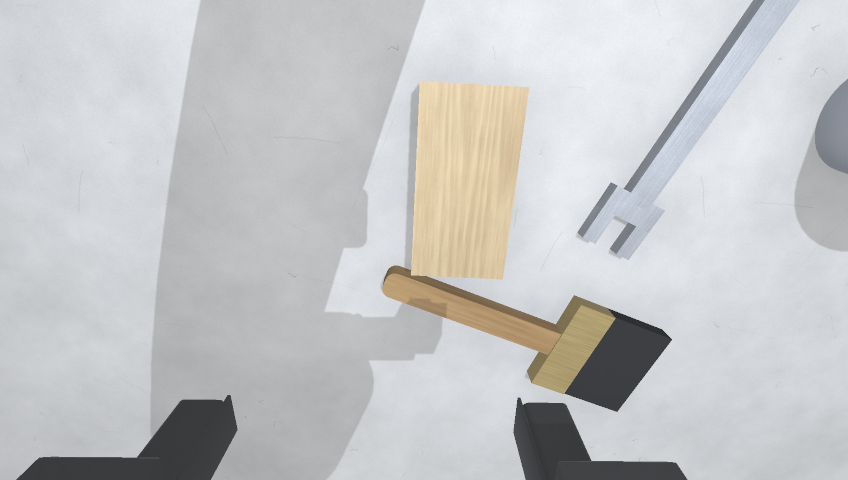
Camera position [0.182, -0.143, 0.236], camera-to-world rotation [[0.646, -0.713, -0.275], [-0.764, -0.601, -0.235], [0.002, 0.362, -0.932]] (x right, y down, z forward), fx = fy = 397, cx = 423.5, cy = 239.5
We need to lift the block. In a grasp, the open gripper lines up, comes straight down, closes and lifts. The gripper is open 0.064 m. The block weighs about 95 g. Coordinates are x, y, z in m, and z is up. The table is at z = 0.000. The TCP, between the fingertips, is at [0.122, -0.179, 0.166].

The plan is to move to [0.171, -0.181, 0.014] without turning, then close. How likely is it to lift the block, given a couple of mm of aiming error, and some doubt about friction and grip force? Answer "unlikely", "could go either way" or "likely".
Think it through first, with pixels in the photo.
Open fingertips: [405, 149] and [522, 151]
Their height above the table: 0.014 m
Way in: clear.
The fingers overlap it by 0.014 m from their tips.
Width at the pads: 0.053 m
Once gripped, the pads press on it head-on.
Weight: about 95 g
Center of mass: [462, 183], 0.019 m horizontally from the middle of where it's gripped
The pads can hold that.
Answer: likely
